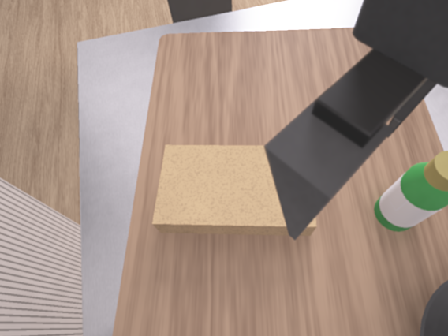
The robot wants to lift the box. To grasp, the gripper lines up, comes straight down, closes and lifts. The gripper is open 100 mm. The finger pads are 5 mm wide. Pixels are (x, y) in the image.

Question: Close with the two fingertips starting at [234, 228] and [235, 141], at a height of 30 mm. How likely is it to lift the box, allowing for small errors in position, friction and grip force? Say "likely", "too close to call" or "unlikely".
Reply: too close to call
